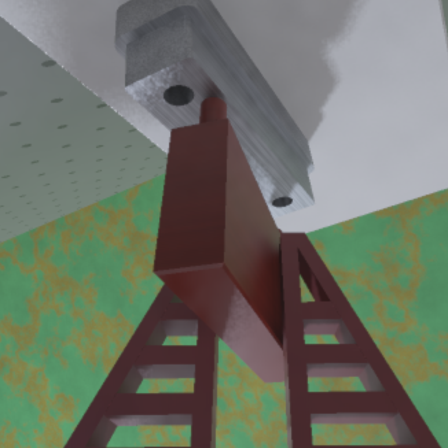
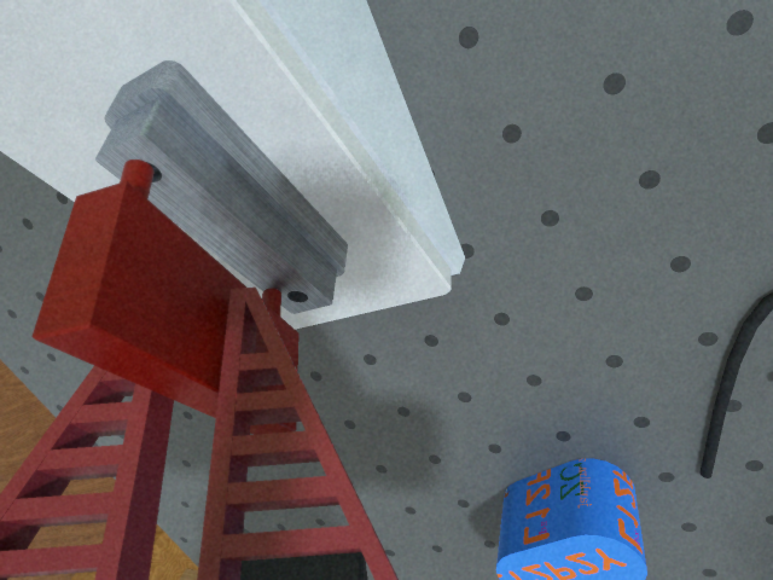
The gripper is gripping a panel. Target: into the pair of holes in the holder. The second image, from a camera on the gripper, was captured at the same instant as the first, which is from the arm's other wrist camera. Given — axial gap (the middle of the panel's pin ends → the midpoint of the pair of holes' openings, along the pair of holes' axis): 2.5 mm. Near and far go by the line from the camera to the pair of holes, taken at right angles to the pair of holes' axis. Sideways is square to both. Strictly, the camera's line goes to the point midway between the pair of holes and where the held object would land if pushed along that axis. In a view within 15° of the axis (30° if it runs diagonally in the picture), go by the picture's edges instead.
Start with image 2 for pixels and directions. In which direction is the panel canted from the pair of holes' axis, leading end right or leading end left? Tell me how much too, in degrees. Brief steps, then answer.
Leading end at [218, 240]
30 mm back along its center line: [201, 371]
If it were straight, that would be at [178, 368]
The difference has a component of 23.4 px right
At about 5.72 px/mm, that's 23.4 / 5.72 = 4.1 mm
Its back end leans asin(4.1 / 30) = 8° that way, so its leading end points left
Answer: 8 degrees left
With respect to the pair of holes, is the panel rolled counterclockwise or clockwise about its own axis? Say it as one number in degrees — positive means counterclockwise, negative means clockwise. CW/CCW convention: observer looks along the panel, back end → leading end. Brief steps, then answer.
Across its leading end, its midline runs from [208, 242] to [227, 238]
Matched to the pair of holes, that would run from [210, 243] to [226, 236]
So it's rolled about 11° clockwise
Answer: -11
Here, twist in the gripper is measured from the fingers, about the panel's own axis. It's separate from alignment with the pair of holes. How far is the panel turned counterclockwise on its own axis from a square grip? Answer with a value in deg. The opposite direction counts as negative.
15
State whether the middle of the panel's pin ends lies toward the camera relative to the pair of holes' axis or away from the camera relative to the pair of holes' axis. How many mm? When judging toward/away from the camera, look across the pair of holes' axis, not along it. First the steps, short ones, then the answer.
Image 2: leading end at [218, 240], pair of holes at [233, 243]
Image 1: leading end at [248, 178], pair of holes at [239, 158]
Let g be the gap along the axis, d the offset away from image 2's camera, and s the offset to the right in image 2
s ≈ -3.3 mm
In image 2 it looks 0.3 mm out along the axis: 0.81 g + 0.58 d + 0.01 s = 0.3
In image 1 it looks 4.5 mm out along the axis: 0.83 g - 0.49 d - 0.29 s = 4.5
Solving: g = 2.5 mm, d = -3.0 mm
Answer: 3.0 mm toward
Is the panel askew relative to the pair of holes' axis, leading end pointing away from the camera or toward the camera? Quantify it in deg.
0 degrees
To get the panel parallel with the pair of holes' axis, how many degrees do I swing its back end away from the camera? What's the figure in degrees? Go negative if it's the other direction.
0
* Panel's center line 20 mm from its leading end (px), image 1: [249, 262]
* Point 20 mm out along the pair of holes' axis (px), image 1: [252, 243]
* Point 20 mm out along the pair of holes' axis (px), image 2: [211, 320]
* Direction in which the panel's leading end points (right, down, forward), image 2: [-0.06, -0.86, 0.50]
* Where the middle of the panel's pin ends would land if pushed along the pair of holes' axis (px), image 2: [220, 231]
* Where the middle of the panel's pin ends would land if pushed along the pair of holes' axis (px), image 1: [247, 168]
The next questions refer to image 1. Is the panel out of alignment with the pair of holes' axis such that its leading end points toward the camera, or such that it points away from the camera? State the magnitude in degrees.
4 degrees away
